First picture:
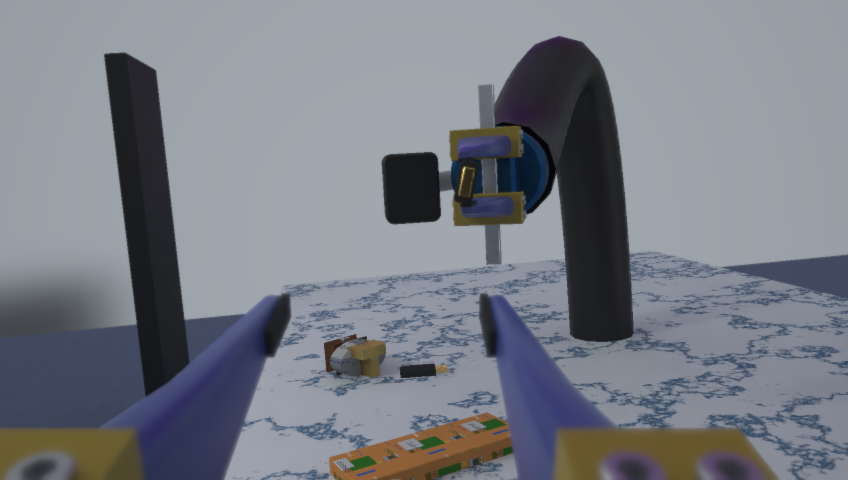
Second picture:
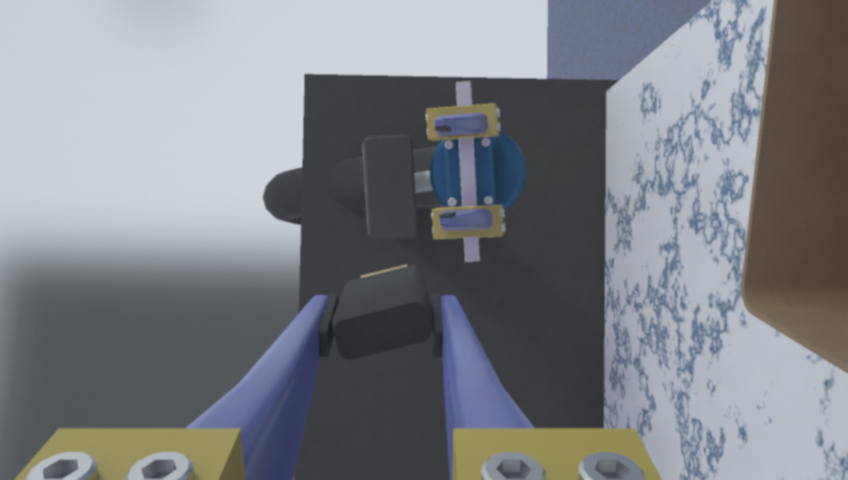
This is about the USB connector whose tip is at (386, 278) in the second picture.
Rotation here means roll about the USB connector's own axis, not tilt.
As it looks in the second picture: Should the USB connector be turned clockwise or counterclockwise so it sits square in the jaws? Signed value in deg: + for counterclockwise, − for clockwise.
-14
